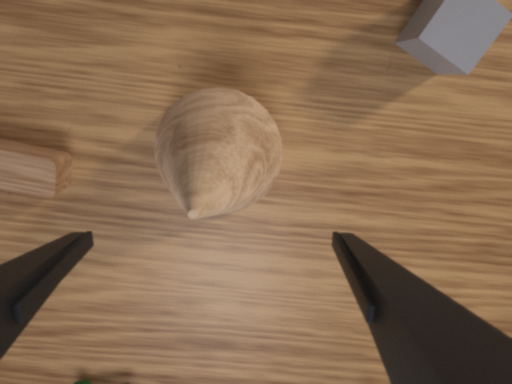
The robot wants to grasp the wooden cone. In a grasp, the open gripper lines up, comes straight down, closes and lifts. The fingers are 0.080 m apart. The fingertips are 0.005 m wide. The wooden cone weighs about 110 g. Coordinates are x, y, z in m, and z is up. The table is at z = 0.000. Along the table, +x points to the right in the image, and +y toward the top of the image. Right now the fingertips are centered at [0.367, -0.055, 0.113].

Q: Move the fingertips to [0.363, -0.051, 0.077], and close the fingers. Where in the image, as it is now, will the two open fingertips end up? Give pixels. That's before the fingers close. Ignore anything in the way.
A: [116, 192] and [305, 193]

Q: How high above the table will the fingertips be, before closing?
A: 0.077 m

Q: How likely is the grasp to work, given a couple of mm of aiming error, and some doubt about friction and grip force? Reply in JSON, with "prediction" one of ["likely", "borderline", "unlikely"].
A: {"prediction": "likely"}

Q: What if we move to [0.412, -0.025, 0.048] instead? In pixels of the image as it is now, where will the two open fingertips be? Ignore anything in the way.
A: [235, 122] and [402, 123]

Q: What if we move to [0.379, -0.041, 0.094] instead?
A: [142, 183] and [356, 183]

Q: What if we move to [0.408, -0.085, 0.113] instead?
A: [218, 314] and [438, 314]
